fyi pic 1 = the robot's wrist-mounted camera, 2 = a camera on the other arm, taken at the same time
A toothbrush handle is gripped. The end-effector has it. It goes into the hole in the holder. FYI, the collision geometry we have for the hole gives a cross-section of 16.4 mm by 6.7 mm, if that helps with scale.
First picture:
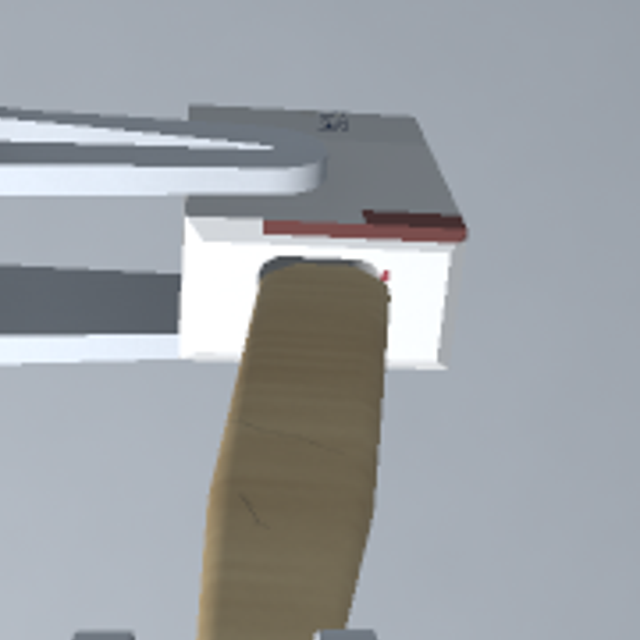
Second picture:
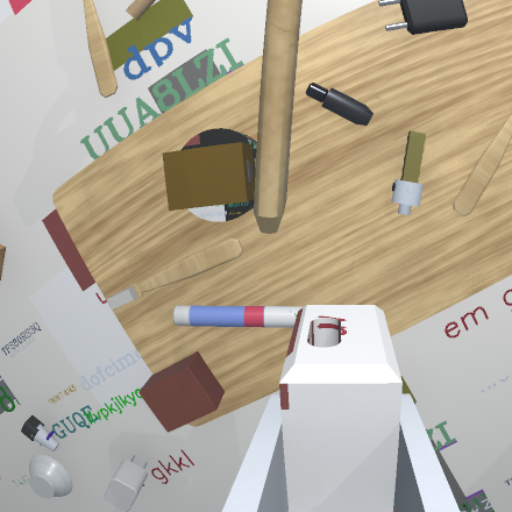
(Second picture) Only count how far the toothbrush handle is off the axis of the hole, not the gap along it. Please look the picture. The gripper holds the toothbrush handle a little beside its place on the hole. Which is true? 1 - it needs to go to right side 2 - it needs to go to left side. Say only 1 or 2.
1
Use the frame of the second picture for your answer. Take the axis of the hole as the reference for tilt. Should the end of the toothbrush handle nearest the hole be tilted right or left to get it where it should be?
right
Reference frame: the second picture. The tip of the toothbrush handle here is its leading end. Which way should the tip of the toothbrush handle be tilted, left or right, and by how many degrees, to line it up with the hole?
Right, 4.9 degrees
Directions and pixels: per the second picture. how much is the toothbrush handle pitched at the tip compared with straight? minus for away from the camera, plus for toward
-9.0°
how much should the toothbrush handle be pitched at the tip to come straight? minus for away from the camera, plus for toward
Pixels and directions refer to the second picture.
+9.0°
